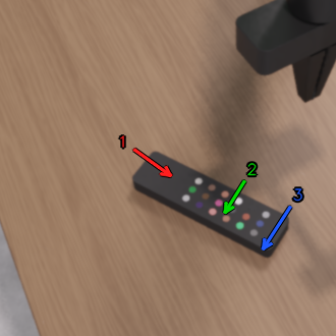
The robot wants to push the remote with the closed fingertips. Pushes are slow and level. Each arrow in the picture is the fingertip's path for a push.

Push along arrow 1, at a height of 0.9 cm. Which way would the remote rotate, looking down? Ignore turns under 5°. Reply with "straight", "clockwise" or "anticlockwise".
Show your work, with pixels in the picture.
The push goes from (134, 149) to (170, 175).
In the picture, it goes mostly right.
The center of mass is at (209, 202).
The push's line passes through the center of mass.
Pushing right, through the center of mass, slides it with almost no turn.
Answer: straight
